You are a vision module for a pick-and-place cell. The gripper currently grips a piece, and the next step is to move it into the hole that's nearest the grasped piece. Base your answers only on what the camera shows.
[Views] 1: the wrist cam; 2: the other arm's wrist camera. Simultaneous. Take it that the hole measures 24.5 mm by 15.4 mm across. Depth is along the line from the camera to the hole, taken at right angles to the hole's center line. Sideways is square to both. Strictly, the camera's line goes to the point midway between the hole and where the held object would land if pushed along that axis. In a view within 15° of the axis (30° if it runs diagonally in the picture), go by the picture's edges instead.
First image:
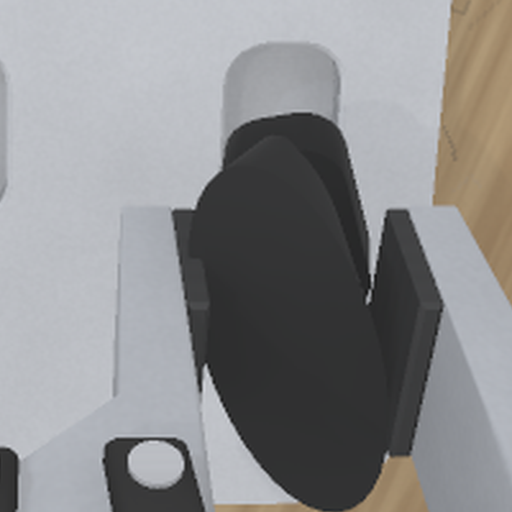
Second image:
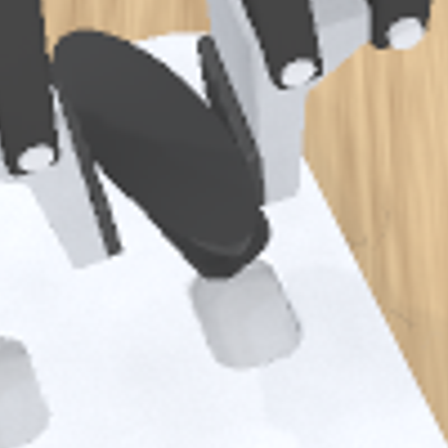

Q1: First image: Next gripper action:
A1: Swing the piece's tail end 18° right and 5° towards the camera, pivoting on its leading end. Twist it 17° clockwise, as seen from its tail end. Shift the piece 2.1 mm right and 2.1 mm away from the camera. Then slide it straight in.
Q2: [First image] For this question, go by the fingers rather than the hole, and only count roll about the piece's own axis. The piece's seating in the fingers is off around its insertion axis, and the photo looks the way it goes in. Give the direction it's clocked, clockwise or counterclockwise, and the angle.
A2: counterclockwise, 18°
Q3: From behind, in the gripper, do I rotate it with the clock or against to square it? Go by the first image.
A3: with
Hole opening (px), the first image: (282, 133)
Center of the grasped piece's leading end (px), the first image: (297, 193)
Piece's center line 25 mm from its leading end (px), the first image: (291, 329)
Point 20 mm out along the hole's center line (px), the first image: (315, 188)
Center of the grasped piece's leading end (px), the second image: (207, 219)
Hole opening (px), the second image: (244, 308)
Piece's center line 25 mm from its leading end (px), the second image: (158, 145)
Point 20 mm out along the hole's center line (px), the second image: (228, 230)
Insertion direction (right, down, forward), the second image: [0.07, 0.55, 0.83]
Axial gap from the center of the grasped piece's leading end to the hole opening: 23.3 mm
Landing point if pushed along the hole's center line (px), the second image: (227, 311)
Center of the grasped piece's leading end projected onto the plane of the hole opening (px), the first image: (261, 129)
